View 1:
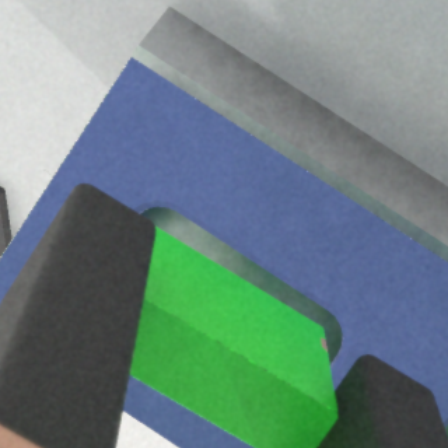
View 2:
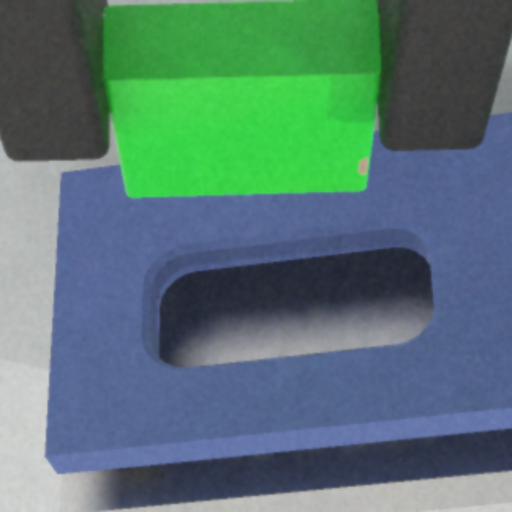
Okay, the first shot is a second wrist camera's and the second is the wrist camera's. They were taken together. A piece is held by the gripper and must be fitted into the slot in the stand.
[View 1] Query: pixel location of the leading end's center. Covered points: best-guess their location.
(219, 301)

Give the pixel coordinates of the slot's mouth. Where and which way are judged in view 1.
(219, 311)

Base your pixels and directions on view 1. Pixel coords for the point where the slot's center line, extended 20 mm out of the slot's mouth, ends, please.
(207, 331)

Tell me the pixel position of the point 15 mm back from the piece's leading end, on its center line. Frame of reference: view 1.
(217, 356)

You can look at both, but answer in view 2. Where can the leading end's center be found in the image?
(245, 160)

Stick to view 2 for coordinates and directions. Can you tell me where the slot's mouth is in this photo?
(288, 293)

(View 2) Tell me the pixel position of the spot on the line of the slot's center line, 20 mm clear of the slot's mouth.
(250, 179)

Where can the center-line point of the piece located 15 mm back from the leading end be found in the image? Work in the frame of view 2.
(242, 79)

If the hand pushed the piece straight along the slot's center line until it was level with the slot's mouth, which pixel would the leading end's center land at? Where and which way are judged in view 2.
(281, 268)

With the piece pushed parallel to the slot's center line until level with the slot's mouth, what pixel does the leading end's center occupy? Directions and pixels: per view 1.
(229, 286)

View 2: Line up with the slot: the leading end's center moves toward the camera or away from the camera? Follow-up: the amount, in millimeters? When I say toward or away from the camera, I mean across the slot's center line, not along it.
Toward, 3 mm

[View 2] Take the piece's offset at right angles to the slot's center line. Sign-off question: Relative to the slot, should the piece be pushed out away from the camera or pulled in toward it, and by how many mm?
In toward the camera, 3 mm

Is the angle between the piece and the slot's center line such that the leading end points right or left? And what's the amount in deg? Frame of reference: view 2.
Left, 8°

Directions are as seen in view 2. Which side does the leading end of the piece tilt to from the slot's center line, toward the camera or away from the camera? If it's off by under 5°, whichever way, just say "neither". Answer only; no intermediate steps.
Away

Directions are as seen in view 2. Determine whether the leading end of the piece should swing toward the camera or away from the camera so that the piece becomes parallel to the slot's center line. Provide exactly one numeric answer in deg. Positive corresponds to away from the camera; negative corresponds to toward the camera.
-13

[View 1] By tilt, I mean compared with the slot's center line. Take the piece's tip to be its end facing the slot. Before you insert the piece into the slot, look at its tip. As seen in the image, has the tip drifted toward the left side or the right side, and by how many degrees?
The left side, 3 degrees

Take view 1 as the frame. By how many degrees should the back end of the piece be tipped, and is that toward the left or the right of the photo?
3°, toward the left.

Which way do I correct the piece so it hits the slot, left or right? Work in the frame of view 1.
left

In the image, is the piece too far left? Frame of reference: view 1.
No
